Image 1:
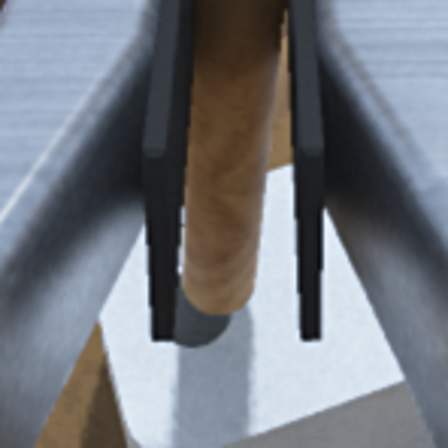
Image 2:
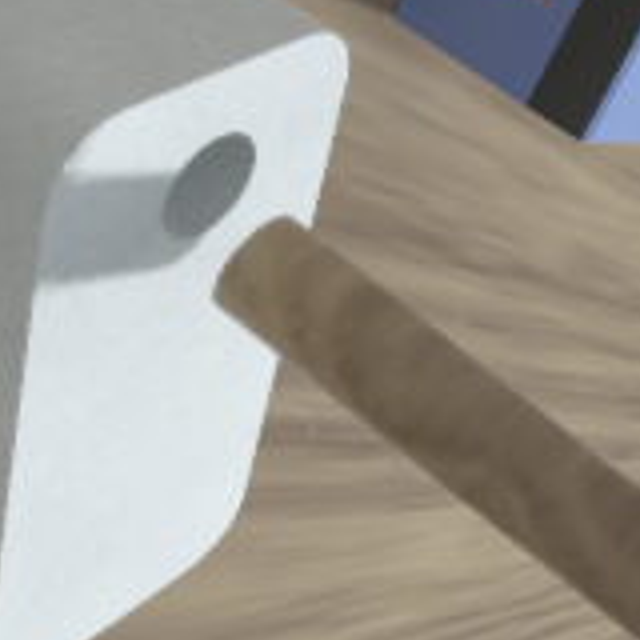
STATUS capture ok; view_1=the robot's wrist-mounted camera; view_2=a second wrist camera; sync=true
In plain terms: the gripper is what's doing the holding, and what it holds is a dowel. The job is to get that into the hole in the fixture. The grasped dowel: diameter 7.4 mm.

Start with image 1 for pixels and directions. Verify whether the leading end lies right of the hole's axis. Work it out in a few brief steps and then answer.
Leading end at (219, 279), hole at (193, 308)
Gap along the axis ≈ 4.7 mm
Pushed straight in, it lands at (220, 301)
Its miss has a component of 27.5 px right
Scale that way ≈ 9.94 px/mm
Offset = 27.5 / 9.94 = 2.8 mm
Answer: Yes

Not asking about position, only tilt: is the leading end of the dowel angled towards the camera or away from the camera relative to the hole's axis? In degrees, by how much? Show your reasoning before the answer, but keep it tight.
Leading end at (219, 279)
30 mm back along its center line: (232, 93)
If it were straight, that would be at (206, 103)
The difference has a component of 8.5 px away from the camera
At about 10.22 px/mm, that's 8.5 / 10.22 = 0.8 mm
Its tail end leans asin(0.8 / 30) = 2° that way, so its leading end points towards the camera
Answer: Towards, 2°

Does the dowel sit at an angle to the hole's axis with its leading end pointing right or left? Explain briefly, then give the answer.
Leading end at (219, 279)
30 mm back along its center line: (232, 93)
If it were straight, that would be at (206, 103)
The difference has a component of 27.2 px right
At about 11.91 px/mm, that's 27.2 / 11.91 = 2.3 mm
Its tail end leans asin(2.3 / 30) = 4° that way, so its leading end points left
Answer: Left

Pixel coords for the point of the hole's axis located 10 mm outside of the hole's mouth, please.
(188, 258)

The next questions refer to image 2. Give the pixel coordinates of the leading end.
(256, 262)

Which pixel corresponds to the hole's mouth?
(210, 186)

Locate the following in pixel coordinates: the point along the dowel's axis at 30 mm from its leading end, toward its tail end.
(627, 554)

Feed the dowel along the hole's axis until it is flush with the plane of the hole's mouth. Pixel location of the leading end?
(199, 222)

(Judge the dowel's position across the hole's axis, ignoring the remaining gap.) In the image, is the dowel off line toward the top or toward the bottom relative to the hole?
Toward the bottom

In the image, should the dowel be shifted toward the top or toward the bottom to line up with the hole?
Toward the top
